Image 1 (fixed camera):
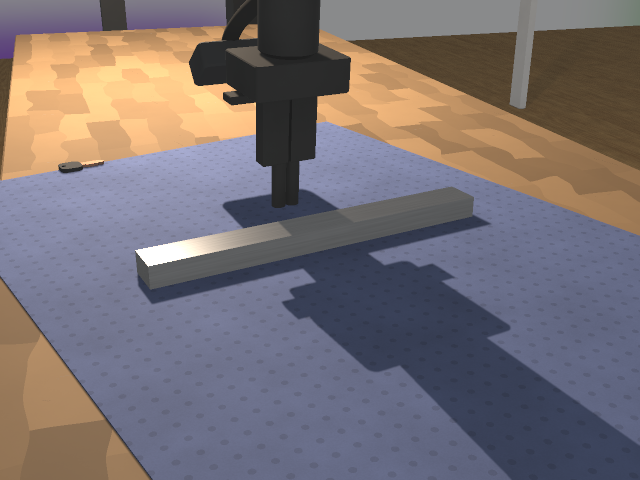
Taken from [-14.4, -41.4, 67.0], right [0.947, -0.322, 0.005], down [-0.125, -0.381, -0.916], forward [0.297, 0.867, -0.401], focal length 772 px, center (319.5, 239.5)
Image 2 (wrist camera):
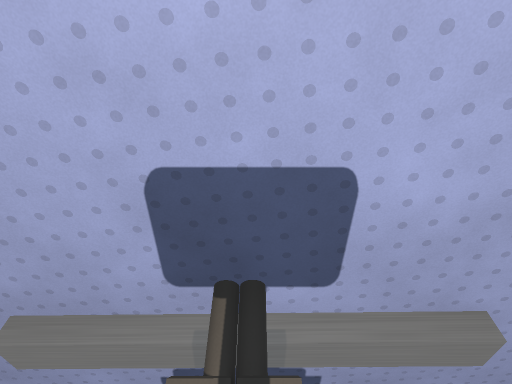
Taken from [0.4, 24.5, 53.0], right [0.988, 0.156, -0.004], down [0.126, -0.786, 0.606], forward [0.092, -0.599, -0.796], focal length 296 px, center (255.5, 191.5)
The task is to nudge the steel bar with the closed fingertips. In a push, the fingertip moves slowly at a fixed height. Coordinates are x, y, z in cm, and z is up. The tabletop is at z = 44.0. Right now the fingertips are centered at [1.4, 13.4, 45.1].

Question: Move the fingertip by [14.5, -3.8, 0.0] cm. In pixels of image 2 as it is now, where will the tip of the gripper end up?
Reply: [488, 351]

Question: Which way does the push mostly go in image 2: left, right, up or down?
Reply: right

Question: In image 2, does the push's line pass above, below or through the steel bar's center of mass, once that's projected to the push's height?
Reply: Above it

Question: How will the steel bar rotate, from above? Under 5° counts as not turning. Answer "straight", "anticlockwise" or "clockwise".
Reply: clockwise

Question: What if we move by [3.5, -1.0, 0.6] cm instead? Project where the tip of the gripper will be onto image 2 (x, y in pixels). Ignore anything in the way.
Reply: [311, 317]

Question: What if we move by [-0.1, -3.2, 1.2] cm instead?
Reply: [228, 346]

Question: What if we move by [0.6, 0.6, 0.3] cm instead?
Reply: [256, 284]

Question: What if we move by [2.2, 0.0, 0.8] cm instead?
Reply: [290, 307]
